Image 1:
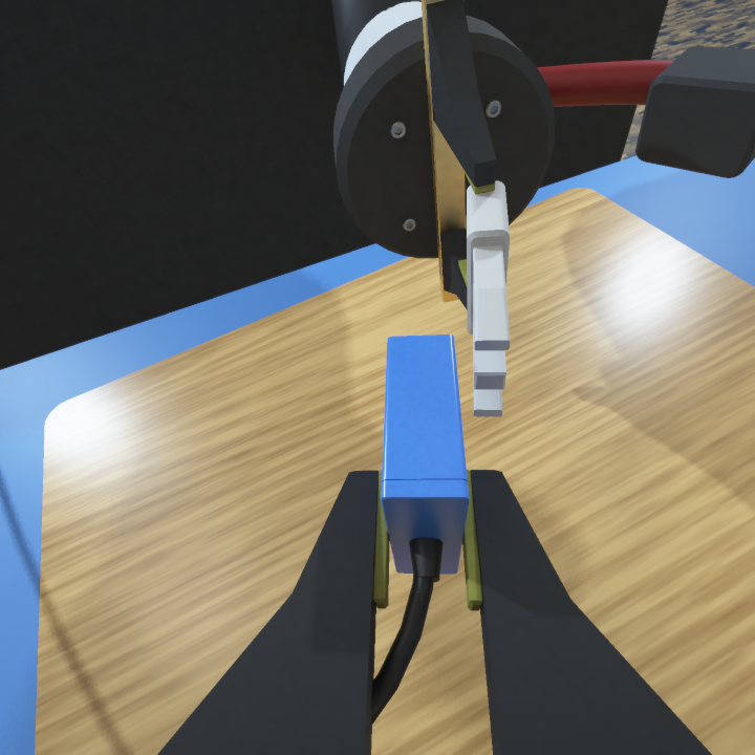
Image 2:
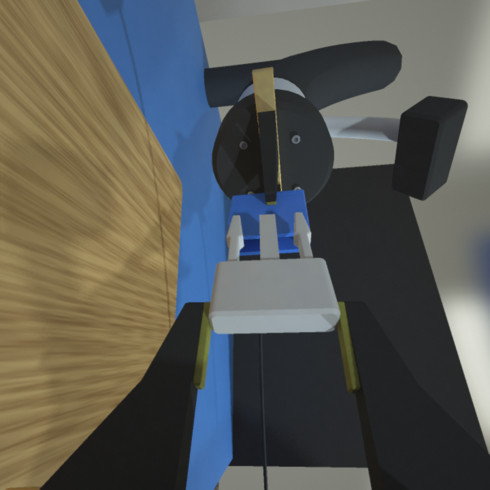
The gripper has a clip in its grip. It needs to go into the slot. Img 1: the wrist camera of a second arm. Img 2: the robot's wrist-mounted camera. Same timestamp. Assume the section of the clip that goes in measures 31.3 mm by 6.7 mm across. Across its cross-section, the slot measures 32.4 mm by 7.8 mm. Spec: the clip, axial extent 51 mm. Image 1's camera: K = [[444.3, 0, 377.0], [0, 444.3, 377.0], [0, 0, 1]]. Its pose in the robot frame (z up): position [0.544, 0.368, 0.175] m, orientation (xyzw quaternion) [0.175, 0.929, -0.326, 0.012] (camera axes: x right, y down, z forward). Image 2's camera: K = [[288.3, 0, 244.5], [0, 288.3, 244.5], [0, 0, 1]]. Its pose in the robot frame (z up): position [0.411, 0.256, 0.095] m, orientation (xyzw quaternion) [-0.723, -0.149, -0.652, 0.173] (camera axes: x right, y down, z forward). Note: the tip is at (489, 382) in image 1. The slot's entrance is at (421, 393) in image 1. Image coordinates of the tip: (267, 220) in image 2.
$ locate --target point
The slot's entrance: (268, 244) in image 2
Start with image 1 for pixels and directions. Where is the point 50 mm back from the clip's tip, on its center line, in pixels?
(484, 239)

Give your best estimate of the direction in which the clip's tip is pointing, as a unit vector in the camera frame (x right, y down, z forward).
[-0.12, 0.80, -0.58]

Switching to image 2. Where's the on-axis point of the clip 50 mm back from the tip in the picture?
(273, 321)

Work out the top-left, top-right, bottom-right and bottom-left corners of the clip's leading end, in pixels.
(232, 215), (302, 212), (301, 225), (233, 229)

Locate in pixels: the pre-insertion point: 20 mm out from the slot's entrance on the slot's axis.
(267, 278)

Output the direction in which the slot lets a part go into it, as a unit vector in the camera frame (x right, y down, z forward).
[0.06, -0.68, 0.73]

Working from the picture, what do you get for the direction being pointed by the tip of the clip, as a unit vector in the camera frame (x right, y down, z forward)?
[0.03, -0.62, 0.79]

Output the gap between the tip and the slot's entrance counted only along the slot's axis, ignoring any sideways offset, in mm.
1.6 mm

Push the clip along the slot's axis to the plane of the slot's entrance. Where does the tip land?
(267, 218)

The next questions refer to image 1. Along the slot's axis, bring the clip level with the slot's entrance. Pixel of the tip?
(490, 388)

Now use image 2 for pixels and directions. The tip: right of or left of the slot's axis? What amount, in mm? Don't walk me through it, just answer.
Left, 0.4 mm

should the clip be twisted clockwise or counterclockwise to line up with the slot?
counterclockwise

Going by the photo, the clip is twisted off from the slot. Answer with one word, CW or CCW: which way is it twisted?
CW

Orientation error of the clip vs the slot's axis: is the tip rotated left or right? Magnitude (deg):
Left, 2°

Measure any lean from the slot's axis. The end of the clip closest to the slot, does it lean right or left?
It leans left.

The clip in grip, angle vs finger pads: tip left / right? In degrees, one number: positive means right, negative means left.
-2

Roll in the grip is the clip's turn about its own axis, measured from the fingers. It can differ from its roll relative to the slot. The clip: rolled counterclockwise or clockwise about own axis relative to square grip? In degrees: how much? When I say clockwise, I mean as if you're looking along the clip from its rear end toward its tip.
0°

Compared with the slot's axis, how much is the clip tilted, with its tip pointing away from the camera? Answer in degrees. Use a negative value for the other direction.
5

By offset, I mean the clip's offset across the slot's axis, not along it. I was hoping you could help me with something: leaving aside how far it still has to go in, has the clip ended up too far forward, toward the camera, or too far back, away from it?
forward

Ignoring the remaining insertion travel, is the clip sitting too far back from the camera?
No.
